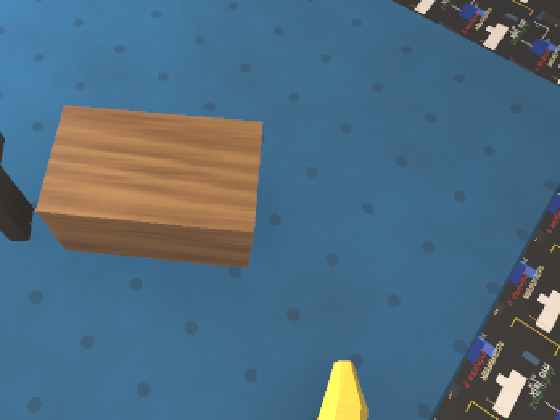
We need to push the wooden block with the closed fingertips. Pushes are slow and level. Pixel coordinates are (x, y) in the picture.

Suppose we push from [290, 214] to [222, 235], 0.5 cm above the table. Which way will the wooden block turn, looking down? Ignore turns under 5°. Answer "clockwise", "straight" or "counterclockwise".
clockwise

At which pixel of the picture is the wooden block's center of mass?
[158, 189]

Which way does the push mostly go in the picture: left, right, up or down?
left
